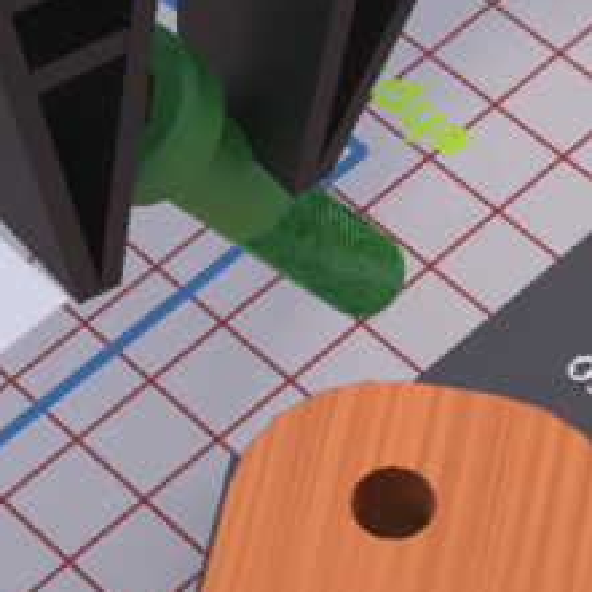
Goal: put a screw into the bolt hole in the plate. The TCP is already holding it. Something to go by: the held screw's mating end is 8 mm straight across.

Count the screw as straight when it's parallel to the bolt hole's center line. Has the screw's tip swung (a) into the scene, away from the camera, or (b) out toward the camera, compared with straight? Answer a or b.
a
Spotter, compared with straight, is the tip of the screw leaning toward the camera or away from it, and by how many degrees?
Away from the camera, 22°
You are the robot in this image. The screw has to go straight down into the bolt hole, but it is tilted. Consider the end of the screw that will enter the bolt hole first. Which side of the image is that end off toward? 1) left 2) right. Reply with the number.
2
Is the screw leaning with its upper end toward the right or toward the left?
Its upper end is leaning toward the left.
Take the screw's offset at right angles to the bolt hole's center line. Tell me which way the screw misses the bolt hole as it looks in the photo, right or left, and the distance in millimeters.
Left, 2.9 millimeters
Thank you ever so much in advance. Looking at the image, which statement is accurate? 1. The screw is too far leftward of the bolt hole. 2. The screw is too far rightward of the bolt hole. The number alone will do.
1
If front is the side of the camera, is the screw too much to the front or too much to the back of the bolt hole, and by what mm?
Too much to the front, 0.7 mm.
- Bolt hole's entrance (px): (393, 503)
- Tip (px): (365, 275)
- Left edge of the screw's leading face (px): (325, 279)
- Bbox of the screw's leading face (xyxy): [325, 233, 406, 318]
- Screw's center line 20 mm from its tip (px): (275, 213)
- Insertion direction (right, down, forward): [0.03, 0.44, 0.90]
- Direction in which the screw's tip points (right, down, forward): [0.40, 0.08, 0.91]
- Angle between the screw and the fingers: 39°
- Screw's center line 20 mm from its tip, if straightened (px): (365, 124)
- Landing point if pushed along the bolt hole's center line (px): (365, 508)
